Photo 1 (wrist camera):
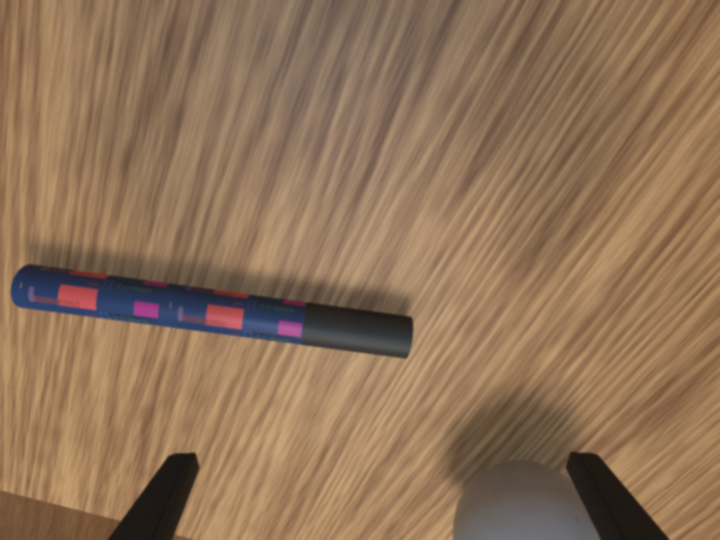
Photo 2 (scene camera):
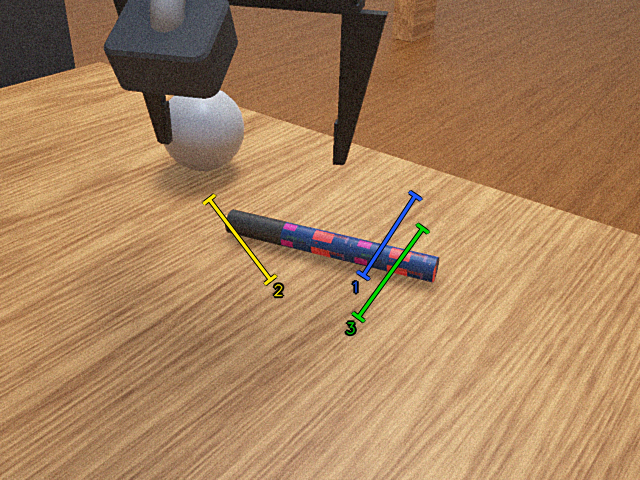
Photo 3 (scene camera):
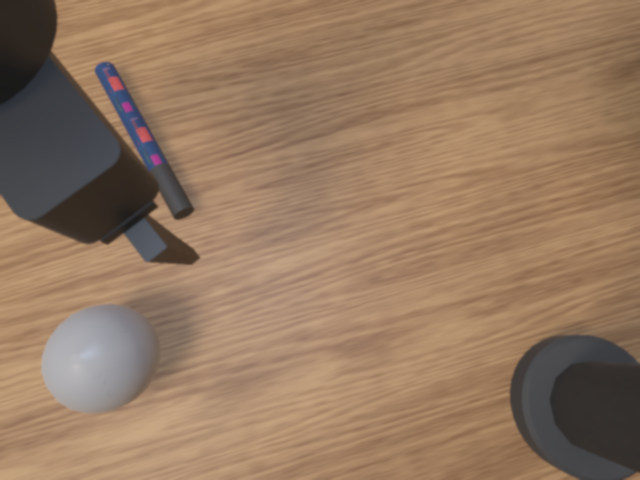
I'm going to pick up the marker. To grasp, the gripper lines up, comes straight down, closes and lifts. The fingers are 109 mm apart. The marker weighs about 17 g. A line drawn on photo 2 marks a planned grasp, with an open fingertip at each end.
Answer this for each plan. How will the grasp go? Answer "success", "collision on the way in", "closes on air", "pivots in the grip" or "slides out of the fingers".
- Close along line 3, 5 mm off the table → success
